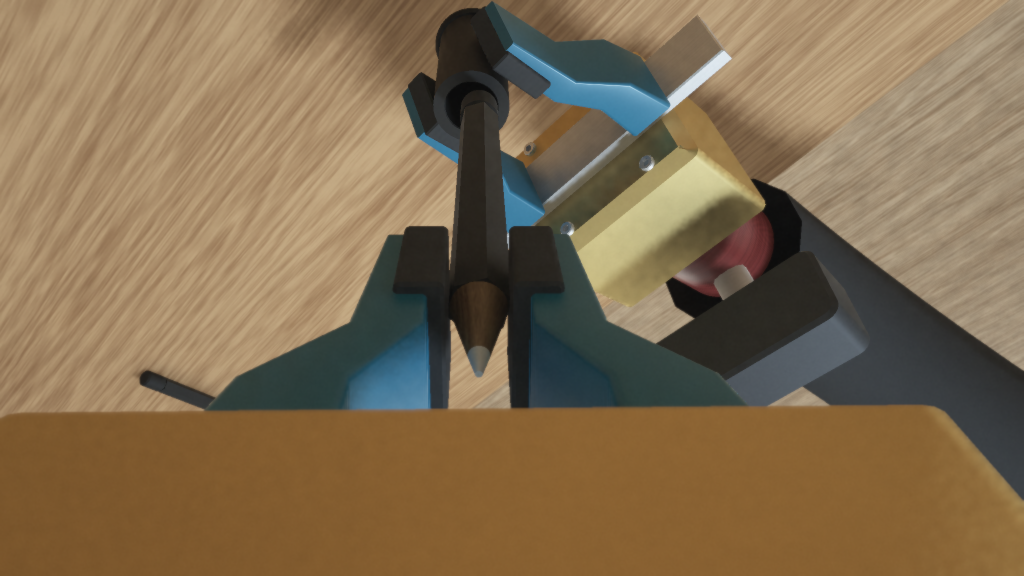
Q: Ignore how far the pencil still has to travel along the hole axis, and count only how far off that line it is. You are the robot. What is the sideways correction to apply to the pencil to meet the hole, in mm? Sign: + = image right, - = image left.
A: -2.1 mm
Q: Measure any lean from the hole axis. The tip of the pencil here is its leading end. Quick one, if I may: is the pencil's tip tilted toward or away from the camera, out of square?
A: Away
